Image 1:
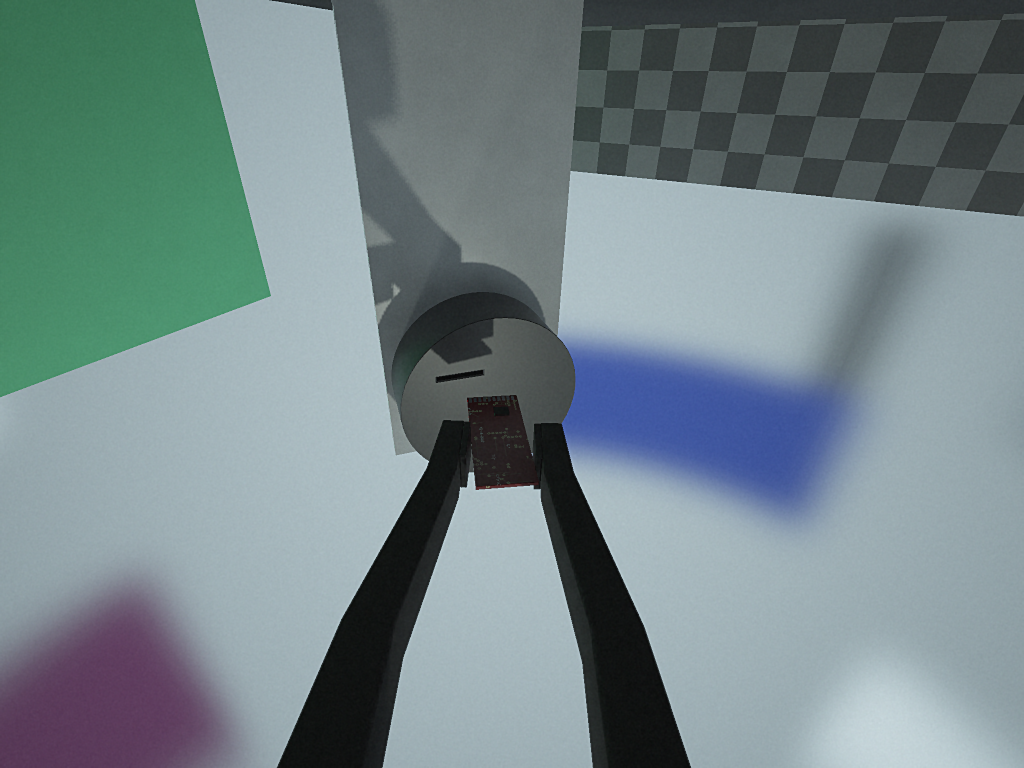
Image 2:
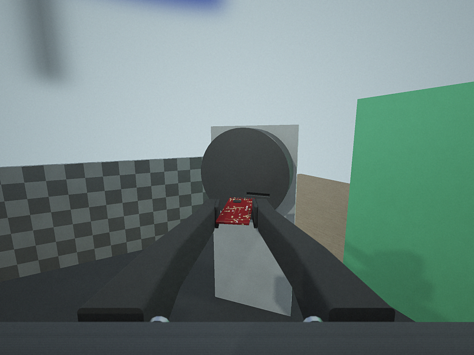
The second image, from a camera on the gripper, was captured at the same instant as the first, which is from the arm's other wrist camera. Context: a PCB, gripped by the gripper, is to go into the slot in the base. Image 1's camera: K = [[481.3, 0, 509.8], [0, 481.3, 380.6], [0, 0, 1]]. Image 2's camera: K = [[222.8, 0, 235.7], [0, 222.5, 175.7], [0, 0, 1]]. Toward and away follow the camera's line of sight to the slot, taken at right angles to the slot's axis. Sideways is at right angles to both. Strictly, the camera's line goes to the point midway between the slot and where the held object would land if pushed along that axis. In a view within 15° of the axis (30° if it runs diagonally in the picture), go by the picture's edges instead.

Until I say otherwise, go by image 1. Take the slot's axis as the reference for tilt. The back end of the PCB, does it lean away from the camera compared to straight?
No

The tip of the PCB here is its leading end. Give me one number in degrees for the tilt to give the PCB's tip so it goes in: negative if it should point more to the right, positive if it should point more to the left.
+11°

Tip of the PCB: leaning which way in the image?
Right

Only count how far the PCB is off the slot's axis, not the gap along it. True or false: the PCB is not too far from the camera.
False

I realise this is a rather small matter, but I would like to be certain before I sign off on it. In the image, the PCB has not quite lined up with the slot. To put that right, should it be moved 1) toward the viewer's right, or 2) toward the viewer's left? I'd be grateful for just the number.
2
